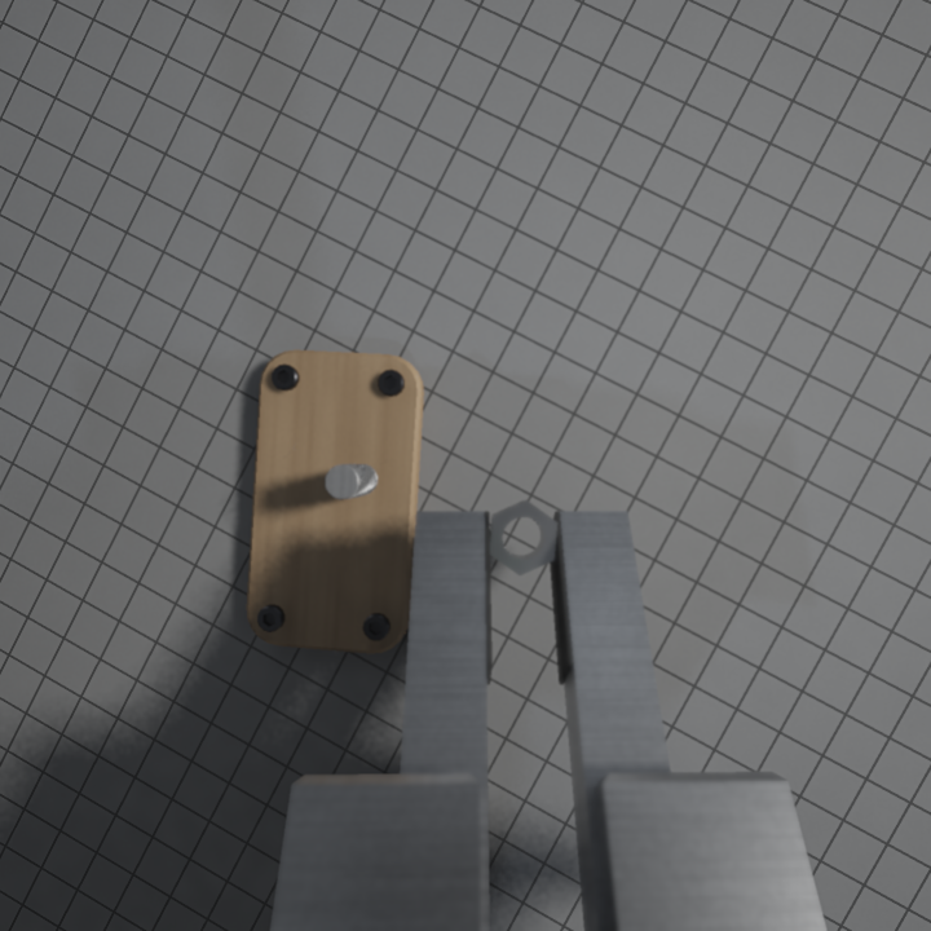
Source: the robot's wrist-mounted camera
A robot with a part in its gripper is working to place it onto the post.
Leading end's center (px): (520, 535)
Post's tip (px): (341, 482)
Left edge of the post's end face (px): (324, 481)
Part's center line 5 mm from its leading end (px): (523, 538)
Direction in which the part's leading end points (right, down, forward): [-0.02, 0.04, 1.00]
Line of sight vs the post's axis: 17°
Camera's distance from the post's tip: 10.3 cm
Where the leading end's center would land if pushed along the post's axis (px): (520, 532)
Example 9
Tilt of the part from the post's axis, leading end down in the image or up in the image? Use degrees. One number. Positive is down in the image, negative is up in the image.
2
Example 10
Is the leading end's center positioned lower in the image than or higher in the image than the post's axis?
Lower
